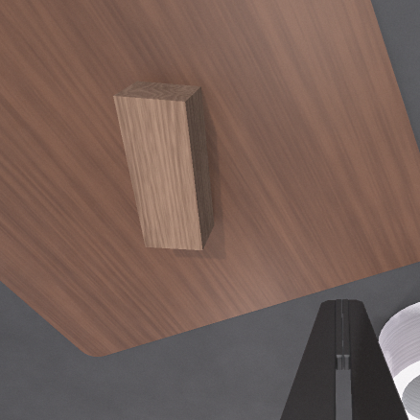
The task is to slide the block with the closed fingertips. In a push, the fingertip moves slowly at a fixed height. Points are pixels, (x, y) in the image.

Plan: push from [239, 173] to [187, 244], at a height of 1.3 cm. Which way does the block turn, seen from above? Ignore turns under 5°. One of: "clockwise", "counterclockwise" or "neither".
clockwise

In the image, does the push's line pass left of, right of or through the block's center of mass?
Right of it

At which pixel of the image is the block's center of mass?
[171, 170]

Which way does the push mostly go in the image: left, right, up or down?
down
